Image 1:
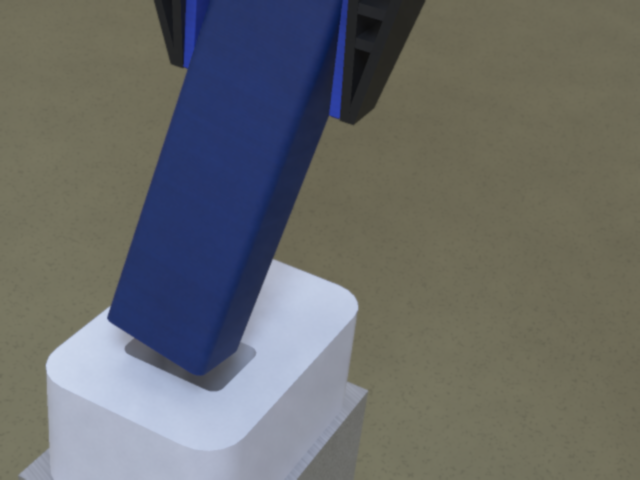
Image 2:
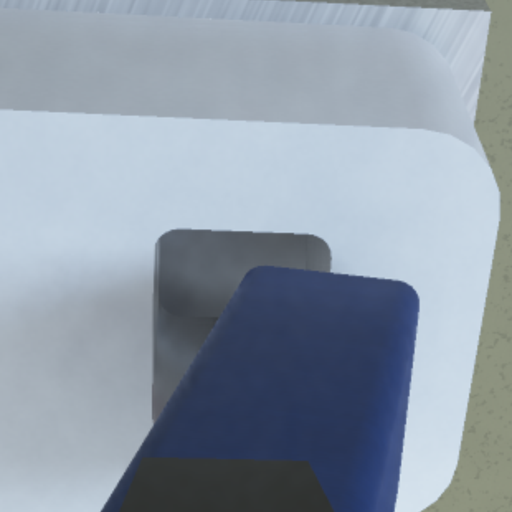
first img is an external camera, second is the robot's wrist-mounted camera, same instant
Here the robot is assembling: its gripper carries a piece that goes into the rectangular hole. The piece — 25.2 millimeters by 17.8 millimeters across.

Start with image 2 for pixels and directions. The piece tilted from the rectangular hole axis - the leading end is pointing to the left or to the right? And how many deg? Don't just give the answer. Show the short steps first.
Leading end at (321, 391)
10 mm back along its center line: (308, 430)
If it were straight, that would be at (328, 447)
The difference has a component of 19.2 px to the left
At about 10.45 px/mm, that's 19.2 / 10.45 = 1.8 mm
Its tail end leans asin(1.8 / 10) = 10° that way, so its leading end points to the right
Answer: Right, 10 degrees
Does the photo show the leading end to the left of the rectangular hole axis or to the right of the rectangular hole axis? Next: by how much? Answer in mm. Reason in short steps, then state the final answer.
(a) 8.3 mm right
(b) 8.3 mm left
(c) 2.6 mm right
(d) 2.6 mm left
Leading end at (321, 391), rectangular hole at (238, 341)
Gap along the axis ≈ 10.5 mm
Pushed straight in, it lands at (315, 339)
Its miss has a component of 76.6 px to the right
Scale that way ≈ 9.26 px/mm
Offset = 76.6 / 9.26 = 8.3 mm
Answer: a
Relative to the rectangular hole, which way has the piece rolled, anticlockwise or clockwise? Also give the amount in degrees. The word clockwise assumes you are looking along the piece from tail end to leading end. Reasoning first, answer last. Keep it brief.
Across its leading end, its midline runs from (236, 381) to (408, 402)
Matched to the rectangular hole, that would run from (236, 380) to (408, 403)
So it's rolled about 0°
Answer: 0 degrees
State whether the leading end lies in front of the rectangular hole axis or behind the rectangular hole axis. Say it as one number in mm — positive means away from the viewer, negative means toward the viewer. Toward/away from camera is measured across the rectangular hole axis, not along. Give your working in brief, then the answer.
Image 2: leading end at (321, 391), rectangular hole at (238, 341)
Image 1: leading end at (173, 333), rectangular hole at (190, 350)
Let g be the gap along the axis, d the offset away from image 2's camera, and s the offset to the right in image 2
s ≈ 8.3 mm
In image 2 it looks 5.4 mm out along the axis: 0.5 g + 0.86 d - 0.05 s = 5.4
In image 1 it looks 3.6 mm out along the axis: 0.77 g + 0.26 d - 0.57 s = 3.6
Solving: g = 10.6 mm, d = 0.6 mm
Answer: 0.6
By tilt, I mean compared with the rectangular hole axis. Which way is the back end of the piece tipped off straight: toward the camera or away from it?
The back end is tipped toward the camera.
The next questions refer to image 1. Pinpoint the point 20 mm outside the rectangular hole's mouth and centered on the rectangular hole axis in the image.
(194, 278)
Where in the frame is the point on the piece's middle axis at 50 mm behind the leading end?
(246, 128)
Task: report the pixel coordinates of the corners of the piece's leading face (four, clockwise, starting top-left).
(102, 317), (149, 291), (241, 348), (199, 378)
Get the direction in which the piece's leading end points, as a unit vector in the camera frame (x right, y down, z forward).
[-0.34, 0.84, 0.43]
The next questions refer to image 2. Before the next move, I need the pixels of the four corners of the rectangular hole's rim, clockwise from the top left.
(153, 227), (333, 234), (314, 442), (151, 437)
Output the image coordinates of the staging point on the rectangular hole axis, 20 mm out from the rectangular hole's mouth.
(242, 446)
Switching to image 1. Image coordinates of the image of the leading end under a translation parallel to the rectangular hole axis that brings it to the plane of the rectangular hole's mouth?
(171, 370)
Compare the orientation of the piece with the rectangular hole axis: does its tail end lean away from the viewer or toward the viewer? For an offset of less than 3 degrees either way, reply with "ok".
Away
